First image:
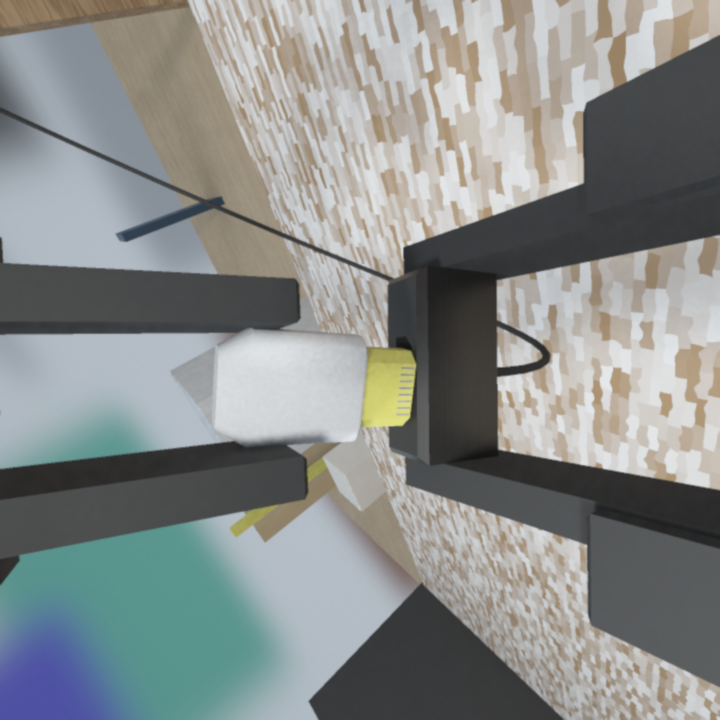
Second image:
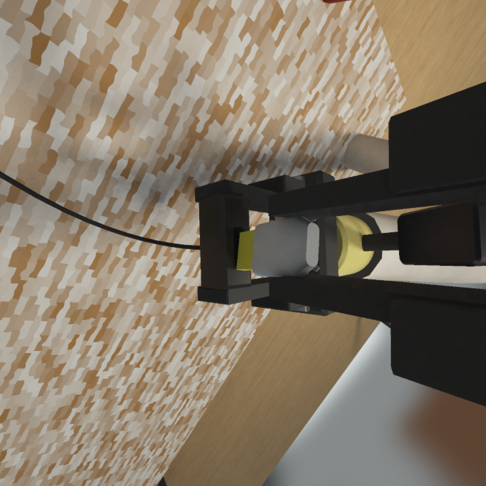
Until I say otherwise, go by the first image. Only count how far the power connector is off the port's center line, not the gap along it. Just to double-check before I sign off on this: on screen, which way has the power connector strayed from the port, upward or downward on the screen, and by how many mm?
Downward, 3.2 mm
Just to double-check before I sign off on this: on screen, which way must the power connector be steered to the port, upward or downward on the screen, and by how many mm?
Upward, 3.2 mm
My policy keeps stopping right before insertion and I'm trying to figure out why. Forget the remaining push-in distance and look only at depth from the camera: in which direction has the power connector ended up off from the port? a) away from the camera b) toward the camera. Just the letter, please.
b
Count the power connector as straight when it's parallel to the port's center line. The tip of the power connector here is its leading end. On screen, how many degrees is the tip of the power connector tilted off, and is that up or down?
2.2°, down
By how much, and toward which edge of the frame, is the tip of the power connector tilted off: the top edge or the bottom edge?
2.2° toward the bottom edge
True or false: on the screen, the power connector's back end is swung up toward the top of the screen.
True
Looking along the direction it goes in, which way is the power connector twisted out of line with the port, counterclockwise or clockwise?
It's twisted 10.4° clockwise out of line.
